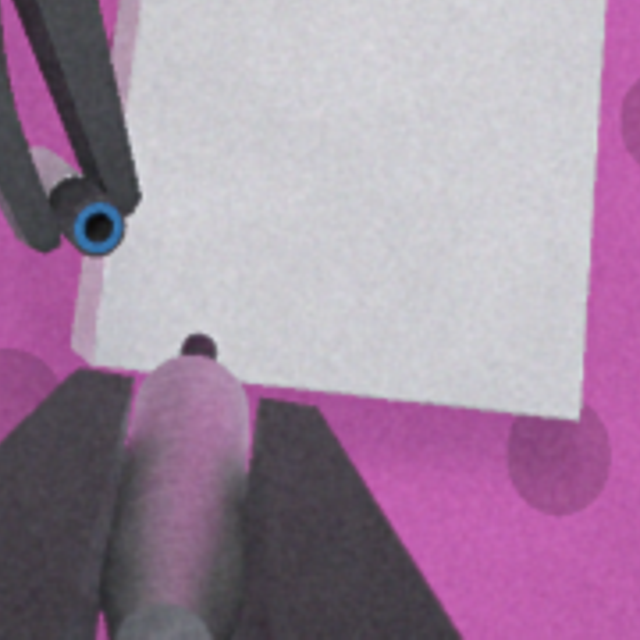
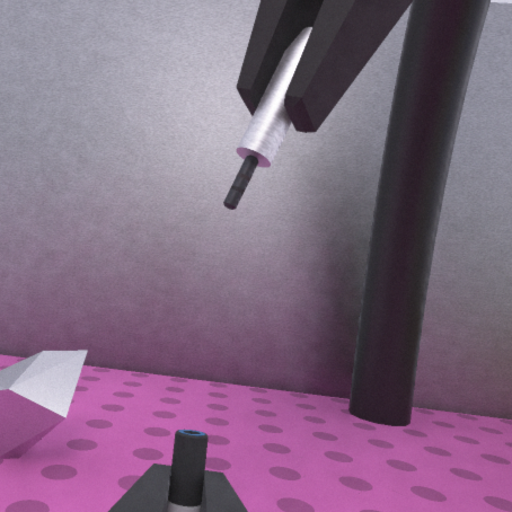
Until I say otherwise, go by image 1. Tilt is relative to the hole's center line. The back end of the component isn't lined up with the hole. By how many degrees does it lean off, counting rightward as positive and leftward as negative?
-20°
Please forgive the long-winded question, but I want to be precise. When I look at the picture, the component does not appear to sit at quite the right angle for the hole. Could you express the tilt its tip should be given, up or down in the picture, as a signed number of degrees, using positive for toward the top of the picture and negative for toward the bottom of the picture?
-4°
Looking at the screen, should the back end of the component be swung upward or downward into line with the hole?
upward
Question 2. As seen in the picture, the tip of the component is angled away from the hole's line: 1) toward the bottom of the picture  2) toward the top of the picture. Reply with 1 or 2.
2
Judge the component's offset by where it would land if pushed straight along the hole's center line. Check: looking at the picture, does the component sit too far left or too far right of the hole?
Too far left
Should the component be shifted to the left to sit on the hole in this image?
No
